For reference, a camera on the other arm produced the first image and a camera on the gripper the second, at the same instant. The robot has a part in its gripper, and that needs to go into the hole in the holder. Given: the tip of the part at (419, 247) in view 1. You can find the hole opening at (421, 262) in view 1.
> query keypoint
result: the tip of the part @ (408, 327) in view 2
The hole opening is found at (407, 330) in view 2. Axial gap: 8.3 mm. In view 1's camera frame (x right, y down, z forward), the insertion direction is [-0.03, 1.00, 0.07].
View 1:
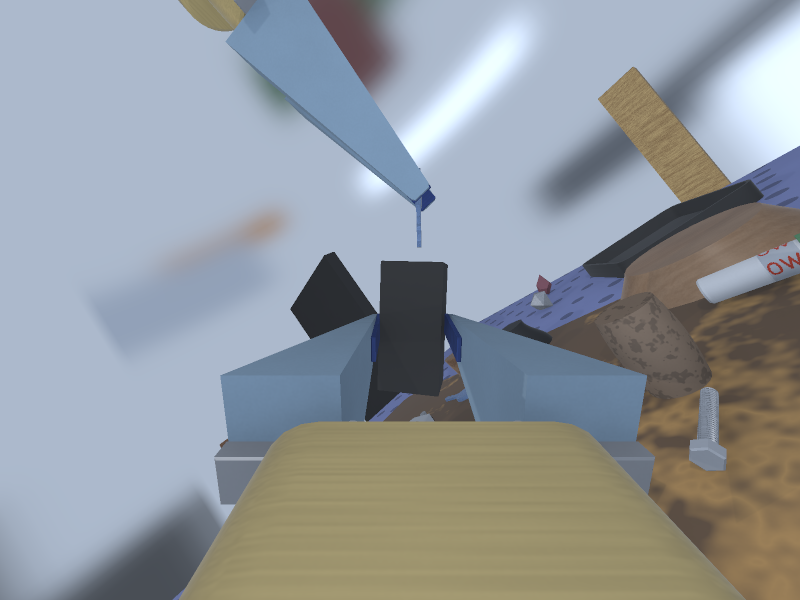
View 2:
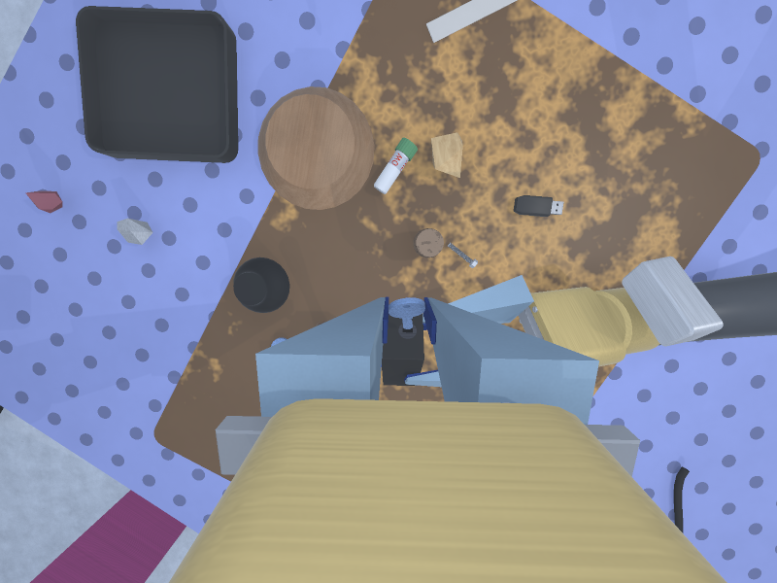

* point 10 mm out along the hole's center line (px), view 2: (408, 324)
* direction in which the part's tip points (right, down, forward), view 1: [0.02, 1.00, -0.01]
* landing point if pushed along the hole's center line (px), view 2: (407, 332)
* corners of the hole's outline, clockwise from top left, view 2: (402, 328), (412, 328), (412, 332), (402, 332)
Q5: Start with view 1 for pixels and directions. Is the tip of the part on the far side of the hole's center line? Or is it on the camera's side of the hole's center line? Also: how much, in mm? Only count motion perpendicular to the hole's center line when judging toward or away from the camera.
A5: far side, 0.3 mm
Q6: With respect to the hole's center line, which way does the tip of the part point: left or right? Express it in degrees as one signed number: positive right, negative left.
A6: +3
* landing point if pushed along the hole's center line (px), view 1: (418, 262)
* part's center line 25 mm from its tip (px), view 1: (418, 201)
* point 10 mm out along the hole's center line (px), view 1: (422, 244)
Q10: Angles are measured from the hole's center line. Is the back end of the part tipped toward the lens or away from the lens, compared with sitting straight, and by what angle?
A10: Away from the lens, 5°
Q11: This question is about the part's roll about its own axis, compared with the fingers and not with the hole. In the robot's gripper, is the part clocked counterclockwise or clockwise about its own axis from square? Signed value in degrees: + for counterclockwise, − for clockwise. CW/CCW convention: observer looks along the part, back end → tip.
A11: +6
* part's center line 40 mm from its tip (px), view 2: (406, 302)
